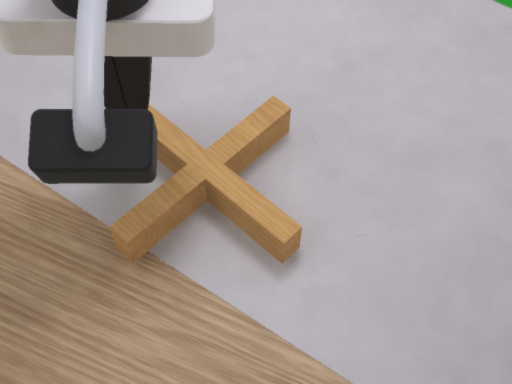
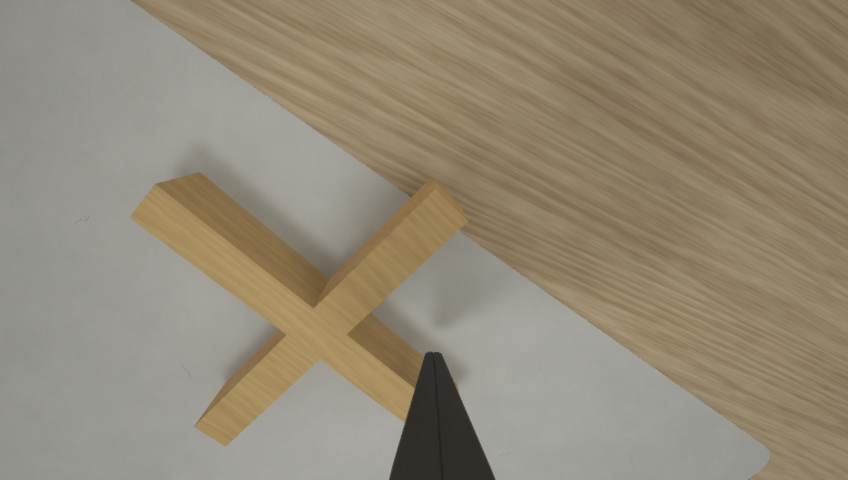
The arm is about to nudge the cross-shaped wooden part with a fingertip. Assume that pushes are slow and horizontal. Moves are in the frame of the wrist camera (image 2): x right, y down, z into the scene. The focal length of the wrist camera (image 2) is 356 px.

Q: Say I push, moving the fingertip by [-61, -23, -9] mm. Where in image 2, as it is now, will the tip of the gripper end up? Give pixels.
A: [301, 310]

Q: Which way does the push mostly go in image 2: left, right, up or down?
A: left

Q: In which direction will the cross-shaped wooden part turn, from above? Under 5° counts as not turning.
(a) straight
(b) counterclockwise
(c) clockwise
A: a
